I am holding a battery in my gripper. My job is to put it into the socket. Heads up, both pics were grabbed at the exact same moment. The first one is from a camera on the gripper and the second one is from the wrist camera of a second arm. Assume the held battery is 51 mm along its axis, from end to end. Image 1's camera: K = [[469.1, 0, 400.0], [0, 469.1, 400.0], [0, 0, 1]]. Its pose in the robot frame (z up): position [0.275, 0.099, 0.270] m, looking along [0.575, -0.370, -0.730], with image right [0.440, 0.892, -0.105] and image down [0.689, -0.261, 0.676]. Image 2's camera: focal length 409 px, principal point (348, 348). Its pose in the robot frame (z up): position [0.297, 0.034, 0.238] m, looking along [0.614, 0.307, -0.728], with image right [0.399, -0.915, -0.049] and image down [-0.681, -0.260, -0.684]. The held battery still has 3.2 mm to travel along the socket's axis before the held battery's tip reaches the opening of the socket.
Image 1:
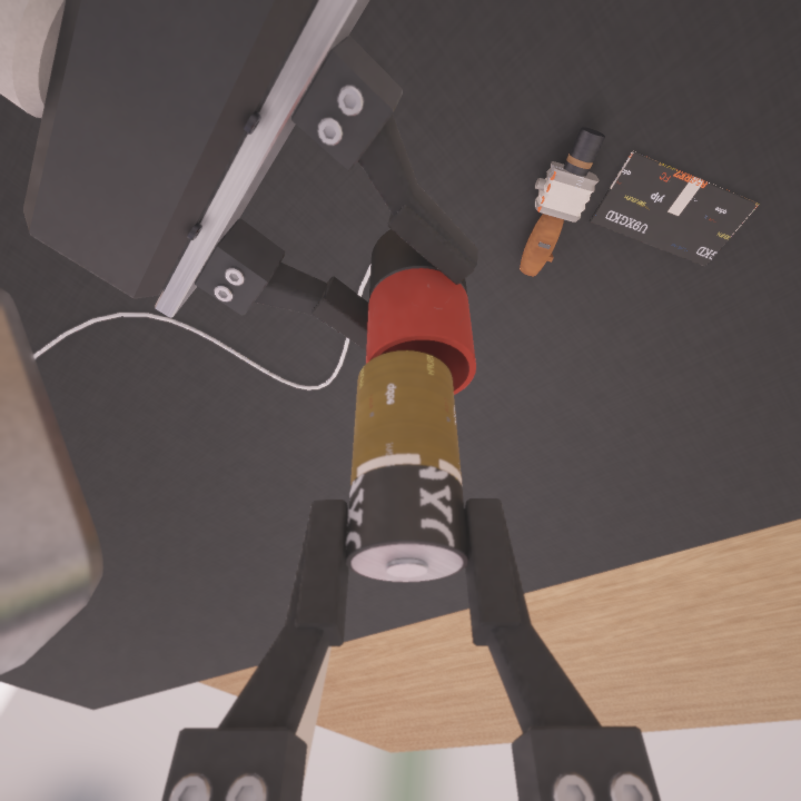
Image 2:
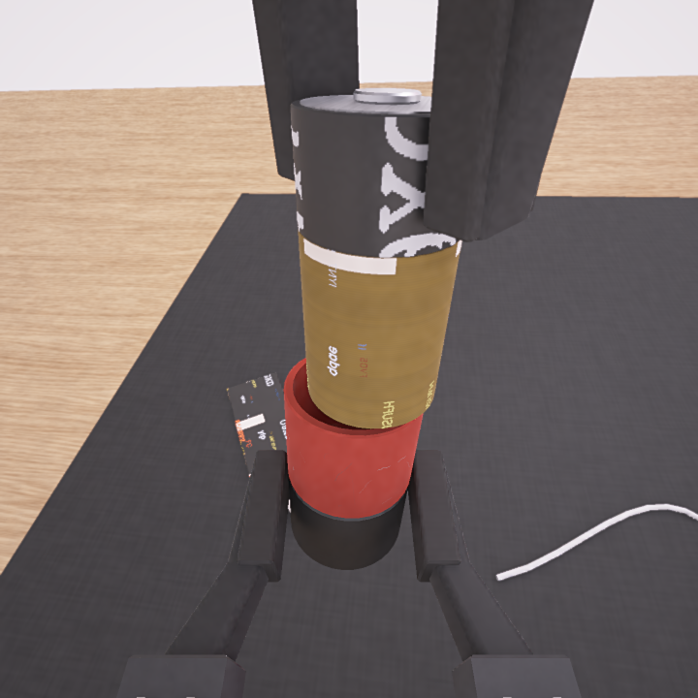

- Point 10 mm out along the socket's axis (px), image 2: (358, 346)

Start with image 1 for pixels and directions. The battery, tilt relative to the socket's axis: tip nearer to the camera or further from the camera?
Further
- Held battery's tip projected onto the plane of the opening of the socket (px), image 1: (404, 373)
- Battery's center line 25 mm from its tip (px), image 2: (377, 272)
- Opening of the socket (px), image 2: (355, 384)
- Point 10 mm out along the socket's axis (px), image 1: (421, 402)
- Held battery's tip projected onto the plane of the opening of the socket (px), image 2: (369, 395)
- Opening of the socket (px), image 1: (420, 372)
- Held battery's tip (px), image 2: (371, 383)
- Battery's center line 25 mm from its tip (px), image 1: (405, 461)
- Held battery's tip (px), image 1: (405, 382)

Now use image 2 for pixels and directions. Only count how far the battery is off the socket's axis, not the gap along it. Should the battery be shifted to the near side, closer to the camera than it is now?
No

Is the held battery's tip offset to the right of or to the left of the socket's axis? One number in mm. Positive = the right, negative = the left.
3

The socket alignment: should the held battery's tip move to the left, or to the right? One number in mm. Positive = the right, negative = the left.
-3
